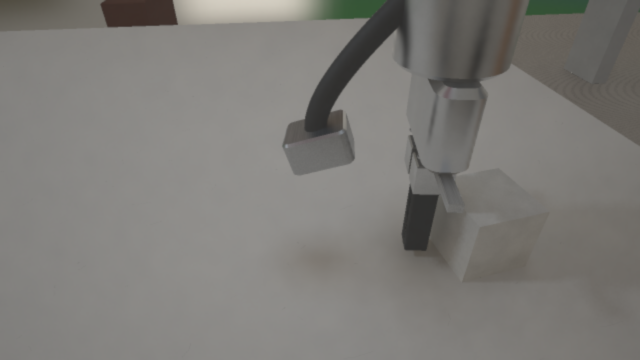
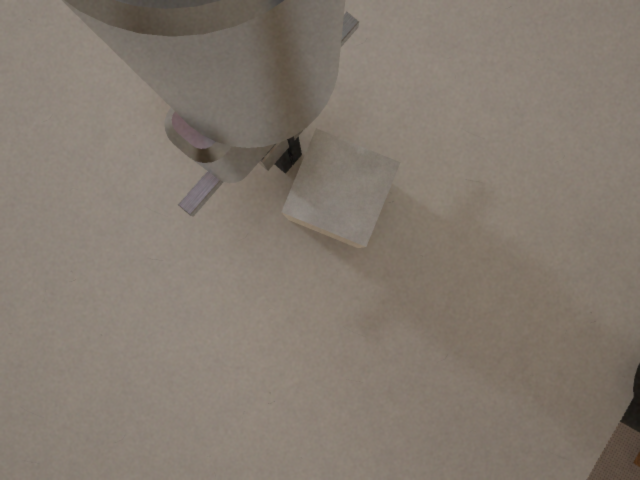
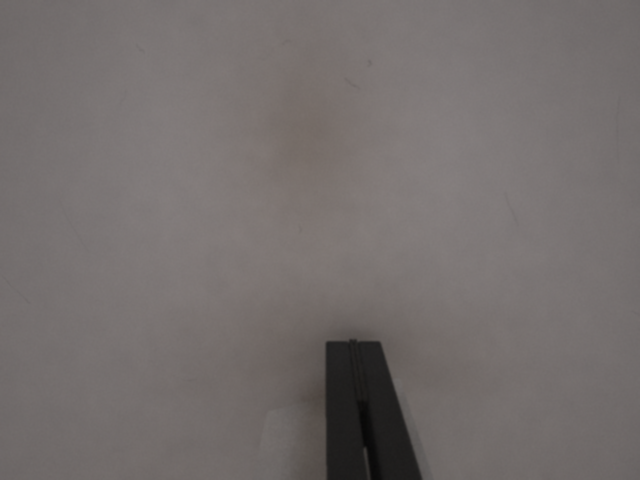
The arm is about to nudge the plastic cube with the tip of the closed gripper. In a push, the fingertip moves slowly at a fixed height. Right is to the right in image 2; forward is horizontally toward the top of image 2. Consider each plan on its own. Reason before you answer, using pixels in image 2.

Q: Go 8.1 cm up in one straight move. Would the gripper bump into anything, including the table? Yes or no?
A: Path of the gripper's tip: (285, 156) to (271, 119)
Height above the table: 0.6 cm to 8.7 cm
Nothing is in the way.
Answer: No

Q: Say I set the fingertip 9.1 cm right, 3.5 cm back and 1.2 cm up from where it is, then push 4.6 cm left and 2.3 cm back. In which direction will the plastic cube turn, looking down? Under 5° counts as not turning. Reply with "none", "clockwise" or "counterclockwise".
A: Center of mass: (338, 193)
Path: (417, 203) to (350, 237)
Looking along the push, its line passes 2.9 cm left of the center of mass.
Pushing on the left turns it clockwise.
Answer: clockwise

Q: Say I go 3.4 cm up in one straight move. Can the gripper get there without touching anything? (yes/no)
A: Path of the gripper's tip: (285, 156) to (280, 143)
Height above the table: 0.6 cm to 4.0 cm
Nothing is in the way.
Answer: yes
